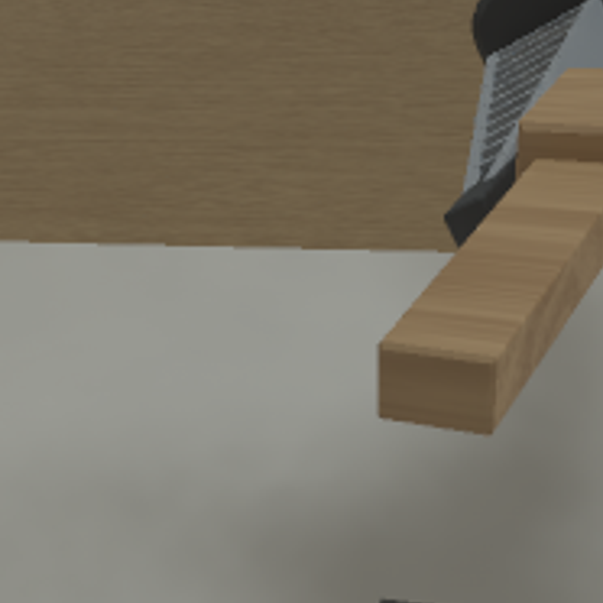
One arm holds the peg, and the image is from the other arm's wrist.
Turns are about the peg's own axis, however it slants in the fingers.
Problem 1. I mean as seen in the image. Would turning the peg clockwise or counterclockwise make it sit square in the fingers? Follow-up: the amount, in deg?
counterclockwise, 30 degrees
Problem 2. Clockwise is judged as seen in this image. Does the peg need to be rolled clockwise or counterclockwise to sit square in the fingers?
counterclockwise
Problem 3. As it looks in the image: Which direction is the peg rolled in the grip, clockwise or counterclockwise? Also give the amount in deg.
clockwise, 30 degrees
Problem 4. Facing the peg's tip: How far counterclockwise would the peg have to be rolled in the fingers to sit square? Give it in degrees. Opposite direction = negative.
+30
